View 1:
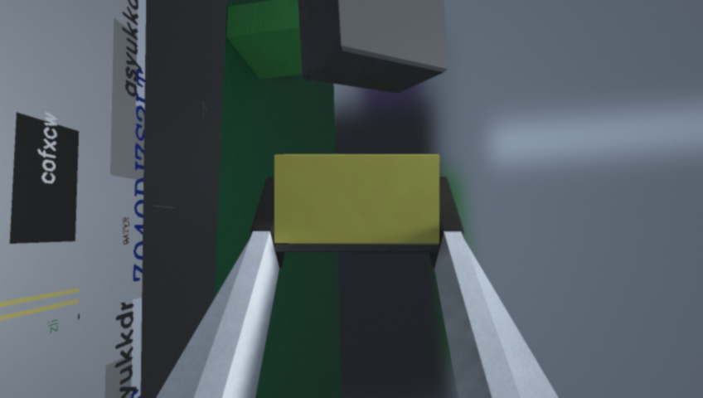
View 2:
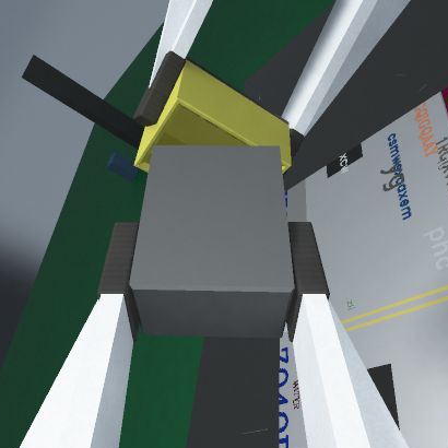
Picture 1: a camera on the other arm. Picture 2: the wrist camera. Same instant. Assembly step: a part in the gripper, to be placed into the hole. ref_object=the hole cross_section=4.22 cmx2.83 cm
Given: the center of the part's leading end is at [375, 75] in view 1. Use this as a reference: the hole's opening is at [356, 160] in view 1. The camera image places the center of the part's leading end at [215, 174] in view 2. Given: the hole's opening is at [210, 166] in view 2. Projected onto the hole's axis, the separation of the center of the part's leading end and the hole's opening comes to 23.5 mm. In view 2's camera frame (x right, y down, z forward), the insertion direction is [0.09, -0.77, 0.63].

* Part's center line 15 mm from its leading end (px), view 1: [372, 25]
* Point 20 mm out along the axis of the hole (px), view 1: [356, 102]
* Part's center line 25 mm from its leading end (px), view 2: [214, 234]
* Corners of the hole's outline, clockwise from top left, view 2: [180, 109], [279, 167], [235, 212], [144, 164]
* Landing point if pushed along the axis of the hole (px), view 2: [220, 130]
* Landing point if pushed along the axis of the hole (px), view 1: [375, 154]
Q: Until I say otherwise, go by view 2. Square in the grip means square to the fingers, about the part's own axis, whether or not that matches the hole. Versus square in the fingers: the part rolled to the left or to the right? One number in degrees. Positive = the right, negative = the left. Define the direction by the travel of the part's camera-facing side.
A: -0.3
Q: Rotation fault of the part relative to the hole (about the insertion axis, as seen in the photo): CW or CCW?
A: CCW
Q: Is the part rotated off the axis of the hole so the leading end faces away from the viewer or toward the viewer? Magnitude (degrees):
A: 1.5° toward
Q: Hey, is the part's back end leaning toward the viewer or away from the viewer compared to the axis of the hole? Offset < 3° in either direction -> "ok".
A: ok
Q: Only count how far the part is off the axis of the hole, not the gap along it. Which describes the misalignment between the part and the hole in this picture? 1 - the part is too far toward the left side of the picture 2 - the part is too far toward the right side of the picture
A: 2
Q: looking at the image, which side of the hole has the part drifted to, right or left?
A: right
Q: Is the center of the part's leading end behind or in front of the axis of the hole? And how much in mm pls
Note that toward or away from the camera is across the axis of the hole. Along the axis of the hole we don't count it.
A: 16 mm in front
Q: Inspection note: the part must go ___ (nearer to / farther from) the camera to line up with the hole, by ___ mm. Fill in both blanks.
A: Farther from, 16 mm
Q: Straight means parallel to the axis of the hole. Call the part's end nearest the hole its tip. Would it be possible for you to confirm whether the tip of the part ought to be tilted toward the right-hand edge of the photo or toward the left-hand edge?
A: It ought to be tilted toward the right-hand edge.
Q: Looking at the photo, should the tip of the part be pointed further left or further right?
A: It should be pointed further right.
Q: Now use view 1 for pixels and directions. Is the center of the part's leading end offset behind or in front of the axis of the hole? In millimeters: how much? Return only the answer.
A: 15 mm in front
